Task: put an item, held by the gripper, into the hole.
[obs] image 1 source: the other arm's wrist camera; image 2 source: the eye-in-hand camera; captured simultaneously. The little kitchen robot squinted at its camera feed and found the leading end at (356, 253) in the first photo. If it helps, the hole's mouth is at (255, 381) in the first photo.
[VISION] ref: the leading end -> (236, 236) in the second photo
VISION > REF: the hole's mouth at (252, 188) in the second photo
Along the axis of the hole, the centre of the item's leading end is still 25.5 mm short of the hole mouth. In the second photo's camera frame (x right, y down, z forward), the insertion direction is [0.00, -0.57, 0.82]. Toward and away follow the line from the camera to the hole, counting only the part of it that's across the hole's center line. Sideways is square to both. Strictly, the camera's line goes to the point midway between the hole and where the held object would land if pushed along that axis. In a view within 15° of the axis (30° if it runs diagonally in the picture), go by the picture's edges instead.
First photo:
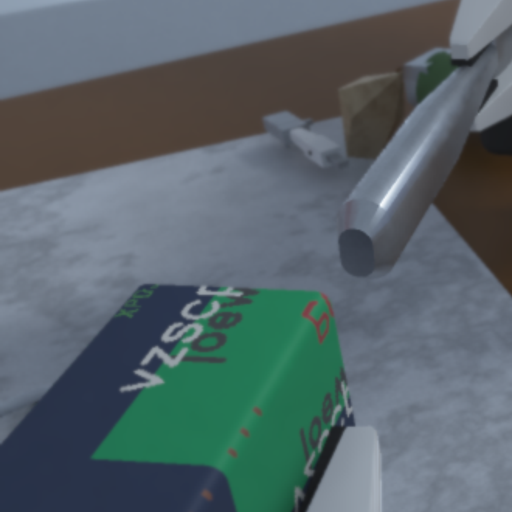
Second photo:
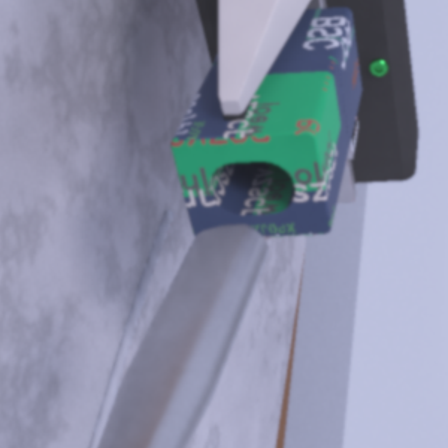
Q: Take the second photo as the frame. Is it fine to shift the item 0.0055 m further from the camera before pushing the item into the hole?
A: No. Tilt the item's rear end 3° to the right, pivoting on its leading end. Turn it 3° clockwise, as seen from its rear end. Then make that move, and slide it straight in.
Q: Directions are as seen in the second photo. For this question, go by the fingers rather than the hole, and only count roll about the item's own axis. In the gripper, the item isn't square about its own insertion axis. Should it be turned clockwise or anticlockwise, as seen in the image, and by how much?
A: clockwise, 3°
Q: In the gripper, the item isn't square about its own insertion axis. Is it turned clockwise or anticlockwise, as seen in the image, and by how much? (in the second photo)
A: anticlockwise, 3°
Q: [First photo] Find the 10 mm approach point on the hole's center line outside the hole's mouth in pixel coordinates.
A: (286, 332)
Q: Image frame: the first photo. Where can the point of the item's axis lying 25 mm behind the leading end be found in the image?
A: (408, 176)
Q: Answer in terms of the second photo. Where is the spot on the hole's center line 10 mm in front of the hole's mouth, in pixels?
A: (243, 214)
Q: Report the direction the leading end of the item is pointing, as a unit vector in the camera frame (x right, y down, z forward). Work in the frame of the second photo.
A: [0.05, -0.56, 0.82]
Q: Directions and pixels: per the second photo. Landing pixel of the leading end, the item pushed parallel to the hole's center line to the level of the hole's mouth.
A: (261, 166)
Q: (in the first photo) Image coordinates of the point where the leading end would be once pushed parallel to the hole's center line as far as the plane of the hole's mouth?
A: (289, 366)
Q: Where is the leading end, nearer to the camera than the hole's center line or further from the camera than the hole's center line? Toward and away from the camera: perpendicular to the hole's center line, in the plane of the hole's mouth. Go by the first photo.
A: Nearer
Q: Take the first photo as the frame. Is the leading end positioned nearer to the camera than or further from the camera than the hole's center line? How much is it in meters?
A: 0.0049 m nearer
